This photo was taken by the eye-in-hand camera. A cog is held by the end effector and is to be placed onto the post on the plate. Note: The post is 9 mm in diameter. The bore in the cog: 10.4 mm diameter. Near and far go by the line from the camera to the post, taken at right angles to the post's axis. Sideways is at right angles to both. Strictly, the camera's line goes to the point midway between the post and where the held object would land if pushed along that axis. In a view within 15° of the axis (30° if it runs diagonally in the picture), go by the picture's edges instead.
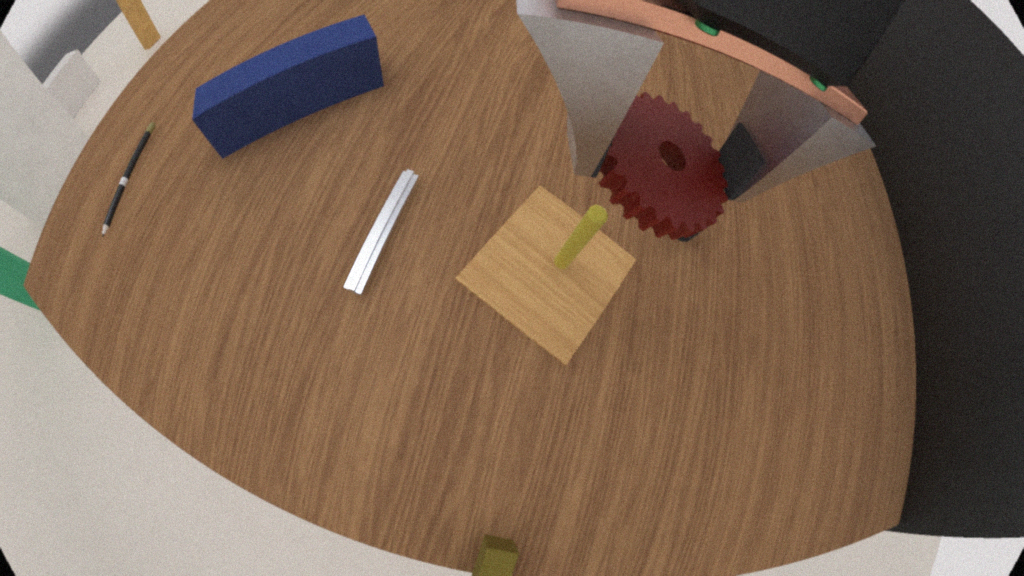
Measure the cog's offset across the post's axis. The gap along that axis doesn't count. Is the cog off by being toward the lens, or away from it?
Toward the lens, 2.2 mm.

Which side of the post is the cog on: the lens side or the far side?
the lens side

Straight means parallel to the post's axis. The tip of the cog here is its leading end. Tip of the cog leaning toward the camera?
No

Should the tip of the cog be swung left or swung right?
It should be swung right.

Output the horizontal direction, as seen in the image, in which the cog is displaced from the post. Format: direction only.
right
